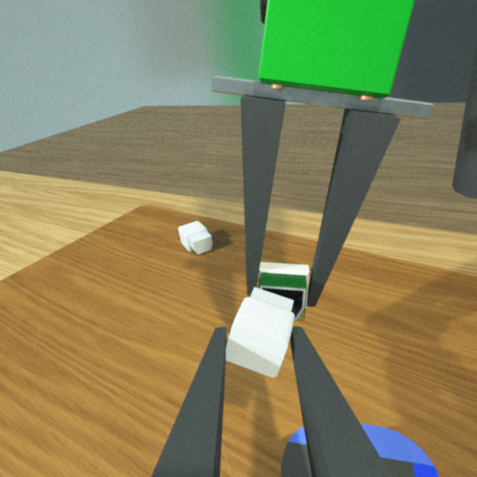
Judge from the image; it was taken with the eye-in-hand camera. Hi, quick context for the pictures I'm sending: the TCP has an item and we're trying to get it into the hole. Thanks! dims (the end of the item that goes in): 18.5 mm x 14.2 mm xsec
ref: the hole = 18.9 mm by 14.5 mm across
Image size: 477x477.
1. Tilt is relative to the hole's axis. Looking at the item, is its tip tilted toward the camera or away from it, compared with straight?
toward

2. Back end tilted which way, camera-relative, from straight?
Away from the camera.

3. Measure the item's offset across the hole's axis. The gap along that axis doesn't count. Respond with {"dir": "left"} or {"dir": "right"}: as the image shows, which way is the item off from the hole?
{"dir": "left"}

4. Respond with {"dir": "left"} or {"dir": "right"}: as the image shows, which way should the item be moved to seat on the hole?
{"dir": "right"}

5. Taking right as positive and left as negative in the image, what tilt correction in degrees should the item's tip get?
-7°

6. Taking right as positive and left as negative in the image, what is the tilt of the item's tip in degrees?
7°

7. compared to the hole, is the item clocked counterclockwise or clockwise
clockwise
